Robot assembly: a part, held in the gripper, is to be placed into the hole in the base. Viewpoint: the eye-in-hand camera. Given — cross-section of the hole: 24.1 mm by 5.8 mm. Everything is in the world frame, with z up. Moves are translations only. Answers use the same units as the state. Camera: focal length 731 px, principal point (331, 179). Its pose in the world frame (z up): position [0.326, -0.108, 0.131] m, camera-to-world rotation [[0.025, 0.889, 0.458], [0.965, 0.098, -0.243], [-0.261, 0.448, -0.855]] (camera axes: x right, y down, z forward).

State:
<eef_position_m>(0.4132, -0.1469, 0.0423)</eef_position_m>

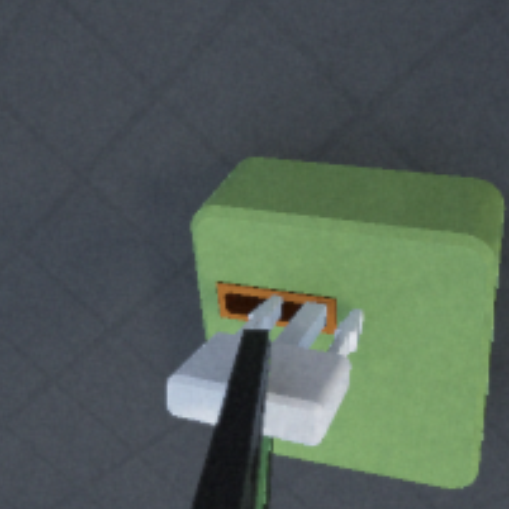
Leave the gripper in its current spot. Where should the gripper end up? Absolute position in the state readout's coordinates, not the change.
(0.4132, -0.1469, 0.0423)
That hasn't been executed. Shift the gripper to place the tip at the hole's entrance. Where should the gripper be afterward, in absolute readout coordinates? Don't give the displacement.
(0.4160, -0.1573, 0.0402)
